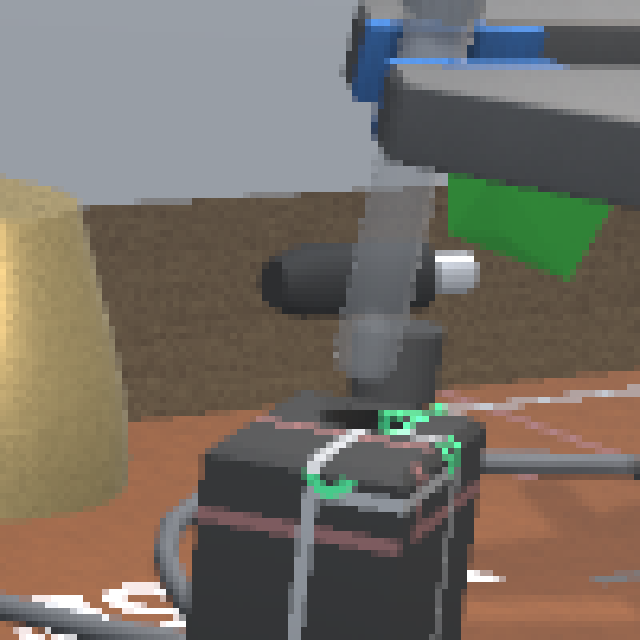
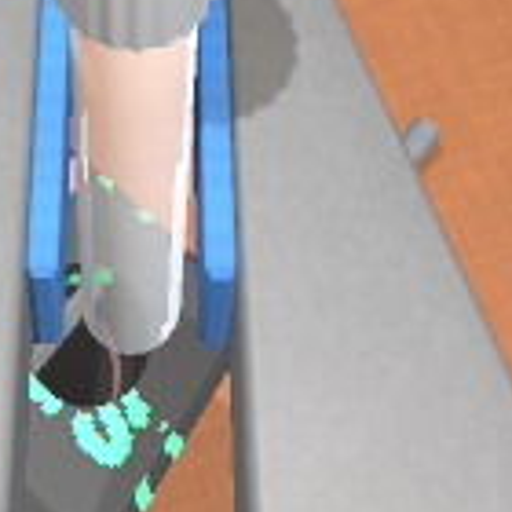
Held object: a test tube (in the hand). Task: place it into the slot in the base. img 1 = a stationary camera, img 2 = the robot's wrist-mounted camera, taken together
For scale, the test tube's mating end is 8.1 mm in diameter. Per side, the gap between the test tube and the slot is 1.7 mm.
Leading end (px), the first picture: (363, 365)
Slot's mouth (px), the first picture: (362, 419)
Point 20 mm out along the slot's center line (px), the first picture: (380, 266)
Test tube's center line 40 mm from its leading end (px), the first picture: (425, 83)
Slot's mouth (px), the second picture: (85, 333)
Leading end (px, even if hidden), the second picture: (130, 306)
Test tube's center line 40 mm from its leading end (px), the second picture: (133, 59)
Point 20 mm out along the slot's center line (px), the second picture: (162, 240)
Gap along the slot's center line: 6.7 mm
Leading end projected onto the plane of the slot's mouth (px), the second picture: (106, 334)
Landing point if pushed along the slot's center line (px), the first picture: (357, 415)
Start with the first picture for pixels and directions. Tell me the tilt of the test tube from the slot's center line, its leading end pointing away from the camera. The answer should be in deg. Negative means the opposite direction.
+17
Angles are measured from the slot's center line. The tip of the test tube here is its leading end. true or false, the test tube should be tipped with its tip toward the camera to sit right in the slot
true
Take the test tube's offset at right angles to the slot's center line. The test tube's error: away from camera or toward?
Away from the camera.
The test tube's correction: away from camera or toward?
Toward the camera.
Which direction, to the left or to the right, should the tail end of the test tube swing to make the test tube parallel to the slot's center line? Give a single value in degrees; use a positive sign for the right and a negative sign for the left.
-5
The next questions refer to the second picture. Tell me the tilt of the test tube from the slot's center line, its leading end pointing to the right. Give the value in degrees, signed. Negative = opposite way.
+18
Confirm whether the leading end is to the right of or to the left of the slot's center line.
Right
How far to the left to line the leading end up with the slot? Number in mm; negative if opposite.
+1.9
